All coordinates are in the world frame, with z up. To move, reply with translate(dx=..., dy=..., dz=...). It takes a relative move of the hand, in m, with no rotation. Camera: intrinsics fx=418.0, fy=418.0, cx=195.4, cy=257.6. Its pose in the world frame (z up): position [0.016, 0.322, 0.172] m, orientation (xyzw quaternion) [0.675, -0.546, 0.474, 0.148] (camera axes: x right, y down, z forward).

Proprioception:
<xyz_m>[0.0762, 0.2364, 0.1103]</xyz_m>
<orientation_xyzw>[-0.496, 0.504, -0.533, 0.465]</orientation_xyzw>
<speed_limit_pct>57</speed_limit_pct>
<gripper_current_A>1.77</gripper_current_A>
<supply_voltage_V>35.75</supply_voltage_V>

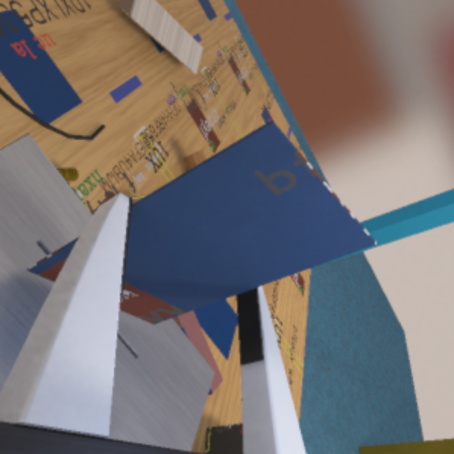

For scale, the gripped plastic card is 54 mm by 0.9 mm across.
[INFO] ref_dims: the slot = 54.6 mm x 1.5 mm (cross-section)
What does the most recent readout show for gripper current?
1.77 A
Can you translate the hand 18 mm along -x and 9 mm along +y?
translate(dx=-0.0180, dy=0.0090, dz=0.0000)
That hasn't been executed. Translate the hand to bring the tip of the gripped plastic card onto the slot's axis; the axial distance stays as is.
translate(dx=-0.0001, dy=0.0000, dz=0.0000)
